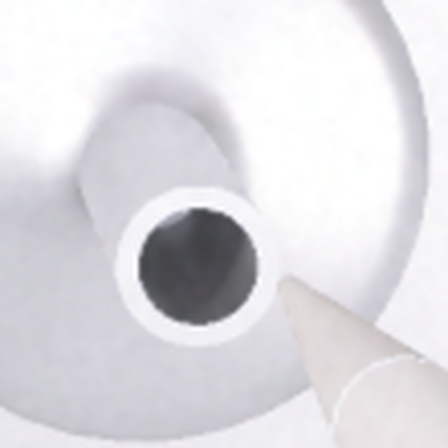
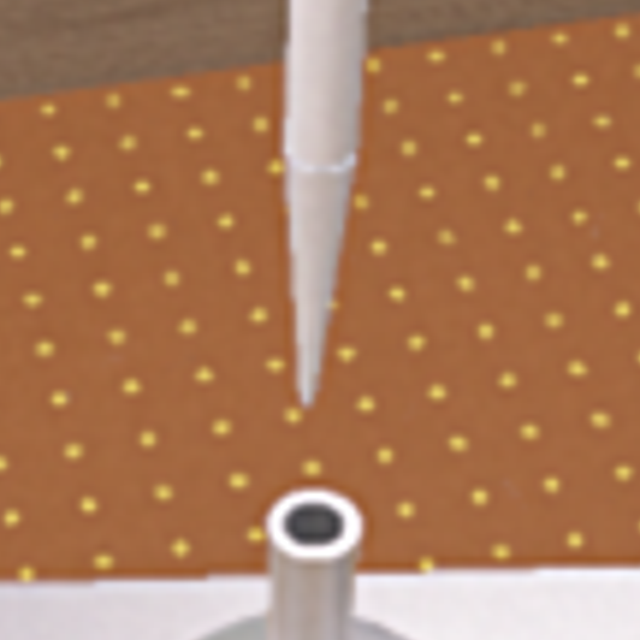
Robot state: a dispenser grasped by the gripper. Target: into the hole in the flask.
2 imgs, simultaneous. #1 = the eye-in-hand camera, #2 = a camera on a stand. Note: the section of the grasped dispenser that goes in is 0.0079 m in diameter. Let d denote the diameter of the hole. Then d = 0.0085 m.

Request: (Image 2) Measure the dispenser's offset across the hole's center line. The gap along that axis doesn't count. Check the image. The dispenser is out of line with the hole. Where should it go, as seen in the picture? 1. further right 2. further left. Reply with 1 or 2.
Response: 1
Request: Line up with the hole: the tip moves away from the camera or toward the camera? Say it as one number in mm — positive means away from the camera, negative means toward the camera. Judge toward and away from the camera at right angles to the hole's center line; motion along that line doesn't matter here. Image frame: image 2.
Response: -4.4
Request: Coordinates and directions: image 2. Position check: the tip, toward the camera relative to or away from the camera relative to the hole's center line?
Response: Away
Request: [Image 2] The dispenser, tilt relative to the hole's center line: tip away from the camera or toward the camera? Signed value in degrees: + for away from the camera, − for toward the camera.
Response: -2
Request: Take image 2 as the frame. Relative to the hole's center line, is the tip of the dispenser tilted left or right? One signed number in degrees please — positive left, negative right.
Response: 1
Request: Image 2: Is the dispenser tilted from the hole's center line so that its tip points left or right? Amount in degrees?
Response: Left, 1 degree
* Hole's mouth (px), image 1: (198, 266)
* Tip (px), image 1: (288, 286)
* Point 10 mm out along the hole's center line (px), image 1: (213, 295)
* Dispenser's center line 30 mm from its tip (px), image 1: (376, 394)
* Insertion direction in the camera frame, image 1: [-0.24, -0.26, 0.93]
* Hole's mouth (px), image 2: (314, 524)
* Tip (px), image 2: (307, 400)
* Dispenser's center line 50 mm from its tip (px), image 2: (325, 57)
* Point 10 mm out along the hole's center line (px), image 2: (316, 470)
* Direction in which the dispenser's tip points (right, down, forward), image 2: [-0.05, 0.65, 0.76]
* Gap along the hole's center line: 17.7 mm
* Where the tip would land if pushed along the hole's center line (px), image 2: (304, 498)
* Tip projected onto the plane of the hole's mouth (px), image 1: (256, 236)
